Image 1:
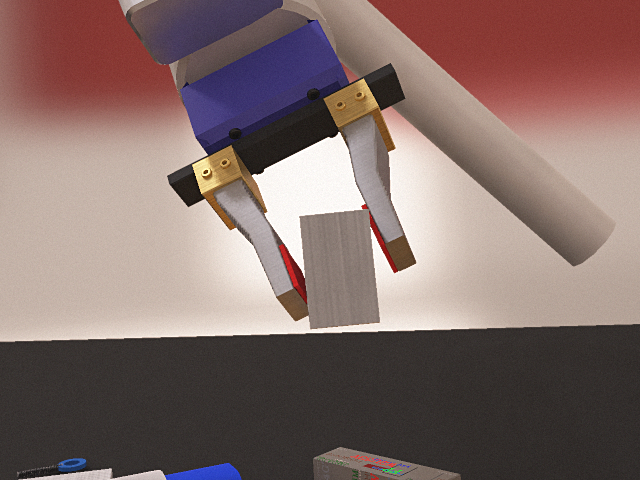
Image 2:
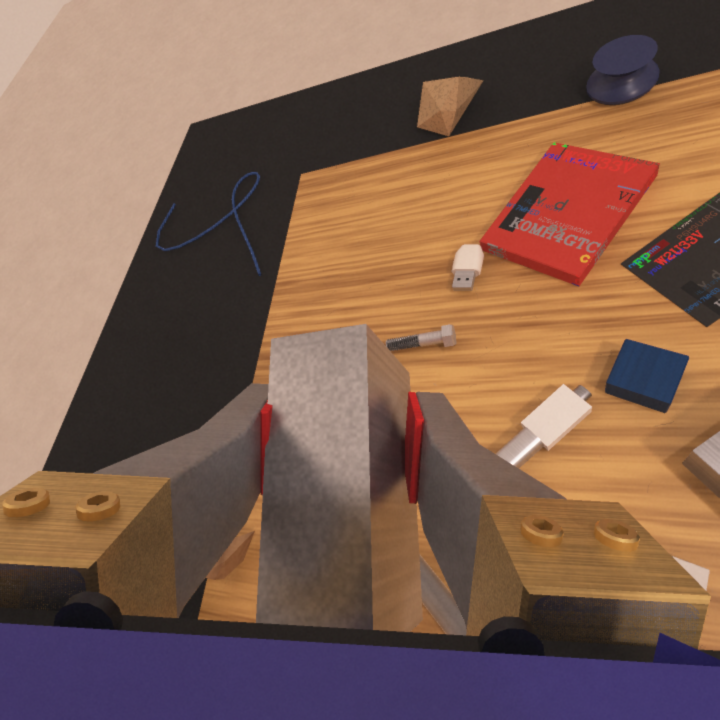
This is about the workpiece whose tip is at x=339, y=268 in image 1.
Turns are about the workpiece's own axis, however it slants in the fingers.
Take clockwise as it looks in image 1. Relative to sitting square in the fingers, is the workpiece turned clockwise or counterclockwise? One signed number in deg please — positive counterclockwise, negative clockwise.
-20.1
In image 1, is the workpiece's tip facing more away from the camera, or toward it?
Toward
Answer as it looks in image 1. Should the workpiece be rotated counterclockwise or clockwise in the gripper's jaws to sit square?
Counterclockwise
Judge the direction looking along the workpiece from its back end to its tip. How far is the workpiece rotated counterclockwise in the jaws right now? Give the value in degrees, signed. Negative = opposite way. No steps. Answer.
20.1
